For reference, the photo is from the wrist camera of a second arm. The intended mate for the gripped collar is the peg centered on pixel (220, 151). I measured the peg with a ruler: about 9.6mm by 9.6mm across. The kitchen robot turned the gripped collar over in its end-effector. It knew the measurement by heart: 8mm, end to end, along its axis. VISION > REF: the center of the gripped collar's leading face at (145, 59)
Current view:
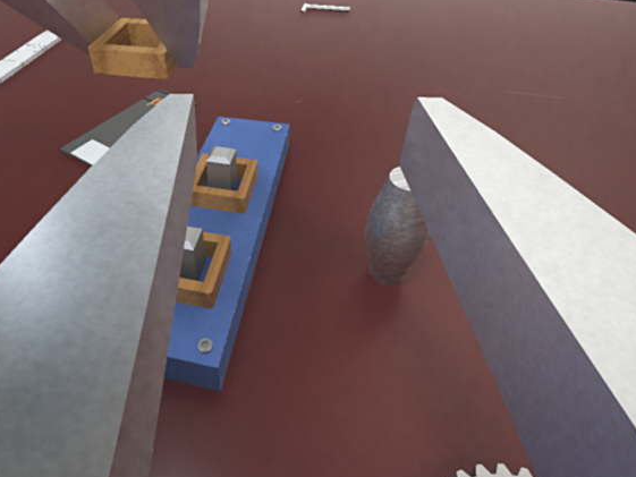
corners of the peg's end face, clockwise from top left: (215, 146), (230, 148), (226, 157), (211, 155)
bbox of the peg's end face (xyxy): [211, 146, 230, 157]
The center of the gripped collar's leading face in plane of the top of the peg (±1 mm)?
no
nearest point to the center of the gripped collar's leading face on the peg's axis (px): (213, 46)
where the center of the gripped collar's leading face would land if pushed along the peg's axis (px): (162, 166)
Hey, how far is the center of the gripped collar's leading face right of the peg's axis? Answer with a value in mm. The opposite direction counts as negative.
-23
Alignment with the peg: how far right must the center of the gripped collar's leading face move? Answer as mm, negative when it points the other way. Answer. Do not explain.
23
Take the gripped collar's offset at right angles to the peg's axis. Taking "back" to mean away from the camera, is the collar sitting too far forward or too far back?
too far forward
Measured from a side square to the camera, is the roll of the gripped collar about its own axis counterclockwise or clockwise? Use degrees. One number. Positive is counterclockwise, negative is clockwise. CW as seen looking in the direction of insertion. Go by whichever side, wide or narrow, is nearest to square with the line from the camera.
-26.4
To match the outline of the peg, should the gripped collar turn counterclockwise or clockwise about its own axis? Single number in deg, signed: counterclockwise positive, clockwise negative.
-0.7
